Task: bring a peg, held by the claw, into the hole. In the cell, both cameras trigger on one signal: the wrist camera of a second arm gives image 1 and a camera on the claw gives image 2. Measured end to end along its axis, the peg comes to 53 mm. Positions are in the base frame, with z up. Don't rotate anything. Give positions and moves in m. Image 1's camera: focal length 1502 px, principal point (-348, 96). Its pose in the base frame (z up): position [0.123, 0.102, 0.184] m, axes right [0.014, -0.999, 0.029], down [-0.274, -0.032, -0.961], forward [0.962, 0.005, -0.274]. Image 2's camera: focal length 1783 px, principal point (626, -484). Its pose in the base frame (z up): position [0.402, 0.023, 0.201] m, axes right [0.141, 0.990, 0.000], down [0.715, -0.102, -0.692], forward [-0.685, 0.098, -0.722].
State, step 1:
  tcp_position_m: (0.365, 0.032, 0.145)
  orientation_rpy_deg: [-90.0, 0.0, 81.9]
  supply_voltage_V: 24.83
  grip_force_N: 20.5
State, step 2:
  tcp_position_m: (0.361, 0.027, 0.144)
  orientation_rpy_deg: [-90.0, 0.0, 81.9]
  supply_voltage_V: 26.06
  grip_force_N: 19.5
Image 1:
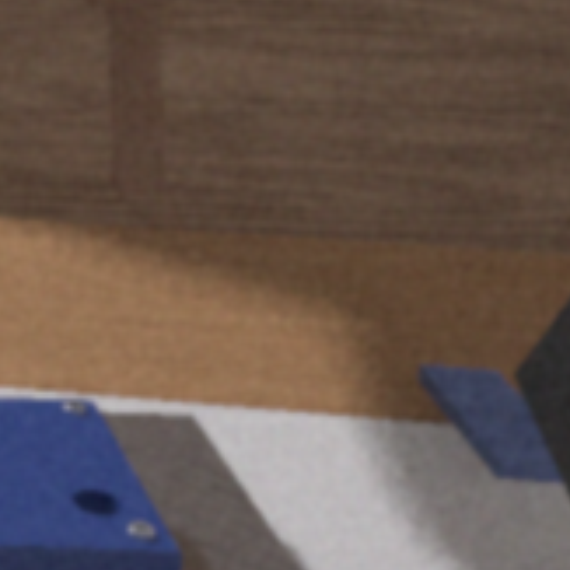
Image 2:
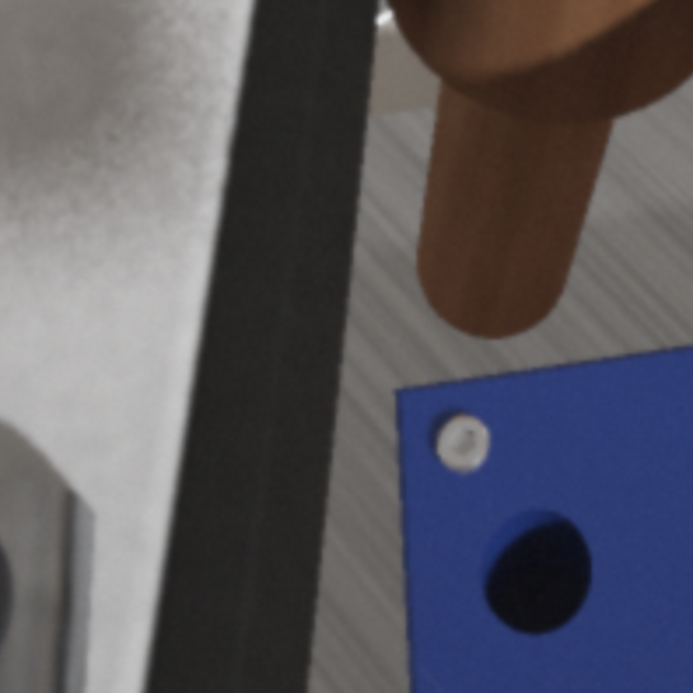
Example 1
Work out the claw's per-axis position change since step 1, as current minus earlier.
(-0.004, -0.005, -0.001)
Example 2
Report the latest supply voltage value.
26.06 V
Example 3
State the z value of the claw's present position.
0.144 m
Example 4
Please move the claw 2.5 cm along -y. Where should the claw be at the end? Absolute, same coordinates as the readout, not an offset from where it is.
(0.361, 0.002, 0.144)
